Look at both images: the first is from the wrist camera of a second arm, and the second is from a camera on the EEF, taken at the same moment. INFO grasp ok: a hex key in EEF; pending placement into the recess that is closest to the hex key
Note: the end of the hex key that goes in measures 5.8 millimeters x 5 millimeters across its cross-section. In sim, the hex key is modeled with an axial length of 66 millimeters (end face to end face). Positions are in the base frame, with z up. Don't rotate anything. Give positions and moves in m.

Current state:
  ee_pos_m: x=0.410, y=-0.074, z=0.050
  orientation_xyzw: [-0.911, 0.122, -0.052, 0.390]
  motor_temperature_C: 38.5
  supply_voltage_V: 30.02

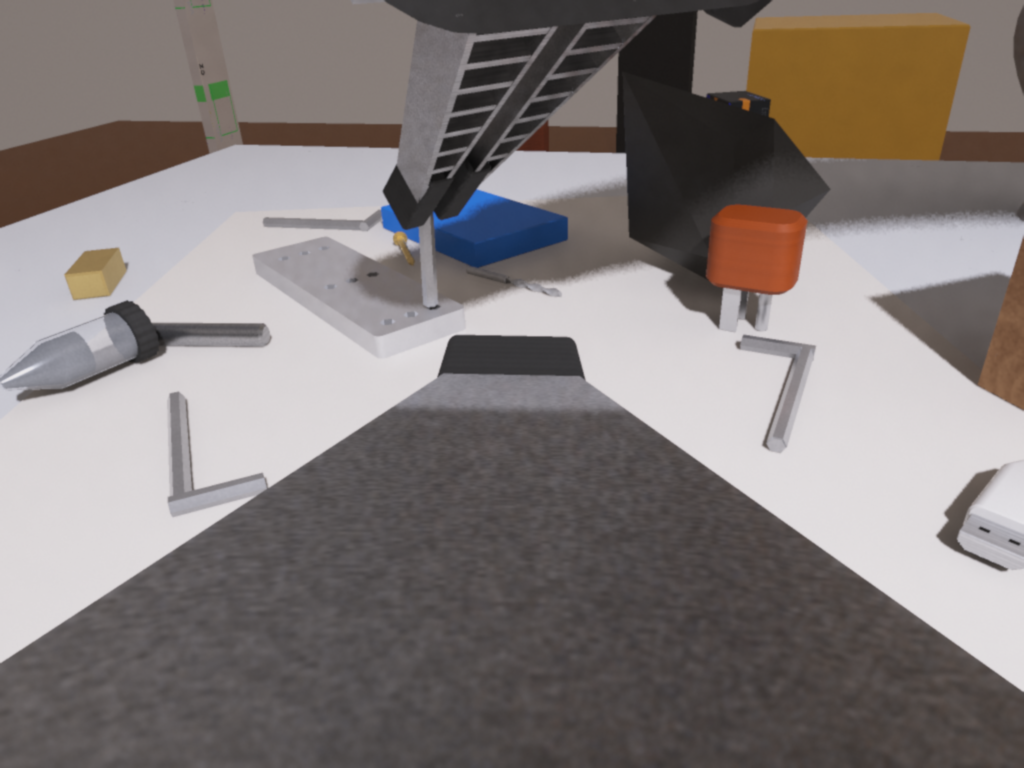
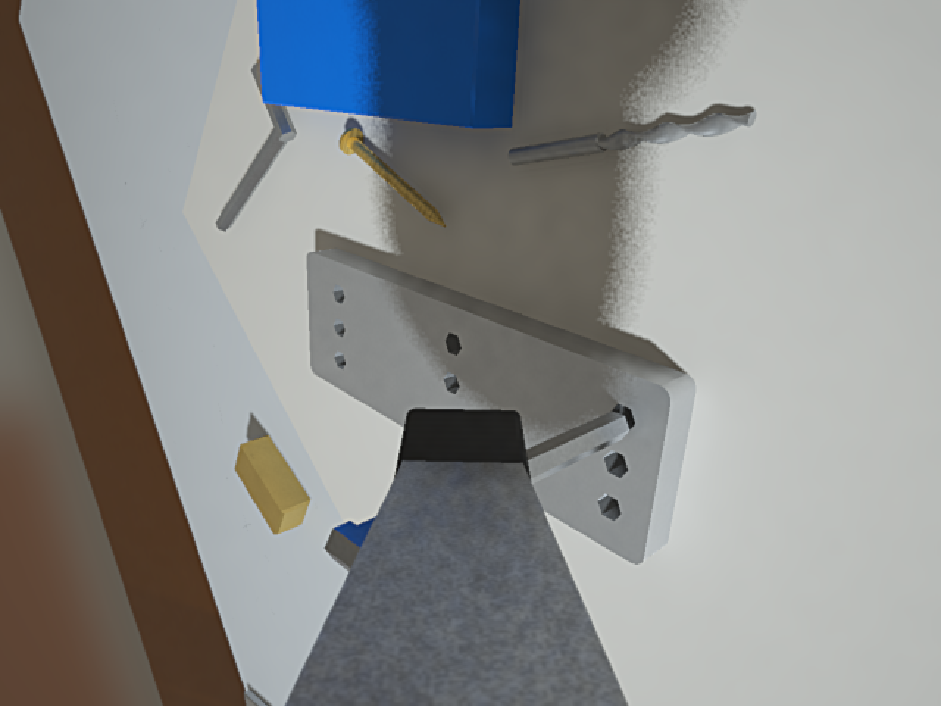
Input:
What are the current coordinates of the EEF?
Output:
x=0.410, y=-0.074, z=0.050
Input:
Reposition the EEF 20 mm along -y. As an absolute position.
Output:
x=0.410, y=-0.094, z=0.050
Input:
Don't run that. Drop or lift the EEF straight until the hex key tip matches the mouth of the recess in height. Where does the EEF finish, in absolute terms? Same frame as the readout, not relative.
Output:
x=0.410, y=-0.074, z=0.049
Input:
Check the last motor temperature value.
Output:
38.5 C
